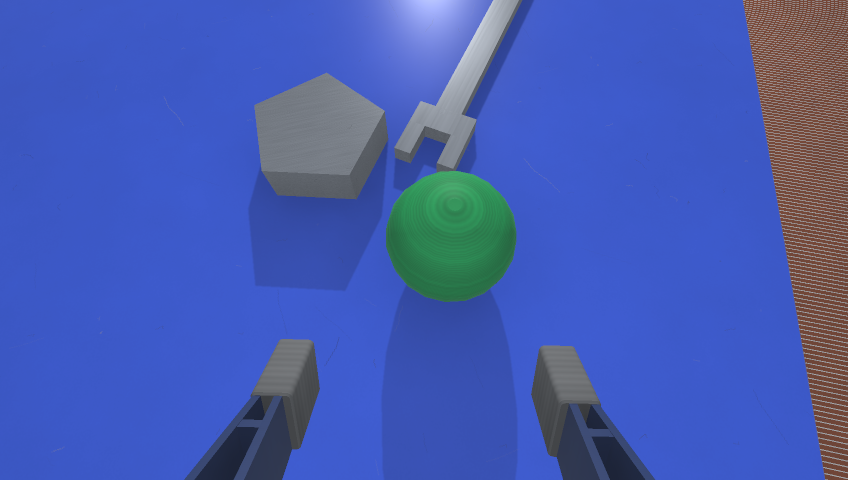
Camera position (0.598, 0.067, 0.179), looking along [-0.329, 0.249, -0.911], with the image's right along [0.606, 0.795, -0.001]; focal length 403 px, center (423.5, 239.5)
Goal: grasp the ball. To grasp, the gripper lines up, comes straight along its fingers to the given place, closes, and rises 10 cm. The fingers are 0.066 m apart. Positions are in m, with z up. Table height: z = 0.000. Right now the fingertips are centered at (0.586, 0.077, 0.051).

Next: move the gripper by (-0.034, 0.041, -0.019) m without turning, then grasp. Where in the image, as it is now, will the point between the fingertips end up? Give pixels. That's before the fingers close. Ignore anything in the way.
(454, 238)

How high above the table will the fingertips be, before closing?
0.032 m

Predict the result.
It's held firmly, and lifts cleanly.
